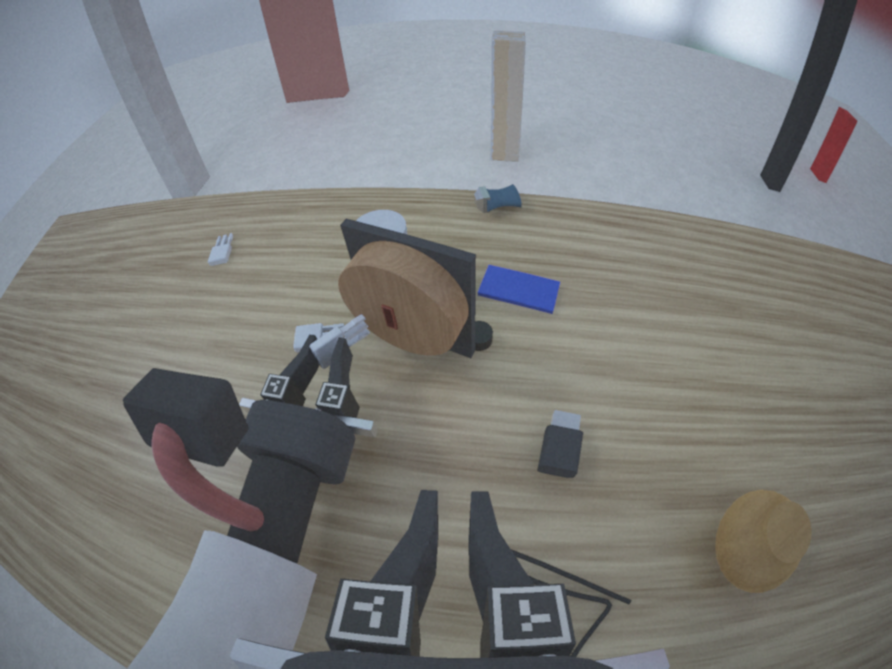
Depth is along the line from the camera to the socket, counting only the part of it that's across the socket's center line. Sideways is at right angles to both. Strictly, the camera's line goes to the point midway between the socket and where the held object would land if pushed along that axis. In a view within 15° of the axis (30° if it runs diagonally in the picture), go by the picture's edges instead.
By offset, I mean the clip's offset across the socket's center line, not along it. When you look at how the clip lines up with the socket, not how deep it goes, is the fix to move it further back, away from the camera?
No
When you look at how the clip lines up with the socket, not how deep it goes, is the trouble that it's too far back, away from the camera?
Yes
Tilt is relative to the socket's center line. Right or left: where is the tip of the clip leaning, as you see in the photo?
right
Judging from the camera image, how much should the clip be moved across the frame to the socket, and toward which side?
11.2 mm toward the right
